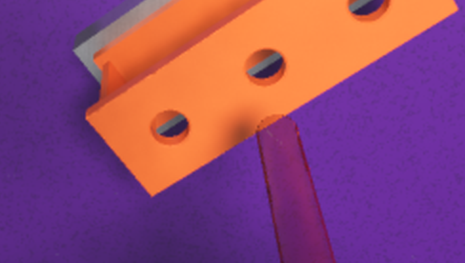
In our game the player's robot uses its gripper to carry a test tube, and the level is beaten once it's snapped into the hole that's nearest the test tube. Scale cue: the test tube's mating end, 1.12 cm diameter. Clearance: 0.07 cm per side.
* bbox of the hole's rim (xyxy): [245, 49, 285, 87]
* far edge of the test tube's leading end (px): [281, 146]
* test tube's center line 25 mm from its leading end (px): [288, 179]
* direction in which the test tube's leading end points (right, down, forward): [0.02, -0.52, 0.85]
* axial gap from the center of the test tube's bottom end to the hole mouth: 40.9 mm
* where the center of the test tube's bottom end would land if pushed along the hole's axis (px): [258, 70]
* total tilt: 1°
